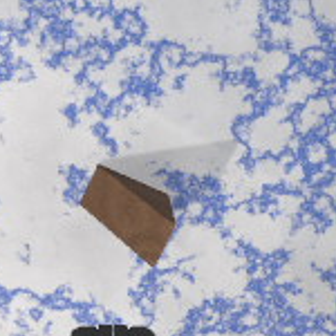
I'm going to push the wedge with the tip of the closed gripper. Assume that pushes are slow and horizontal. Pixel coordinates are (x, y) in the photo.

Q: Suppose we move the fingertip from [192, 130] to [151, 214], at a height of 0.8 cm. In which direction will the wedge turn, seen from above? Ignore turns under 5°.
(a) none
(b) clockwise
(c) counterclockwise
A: b
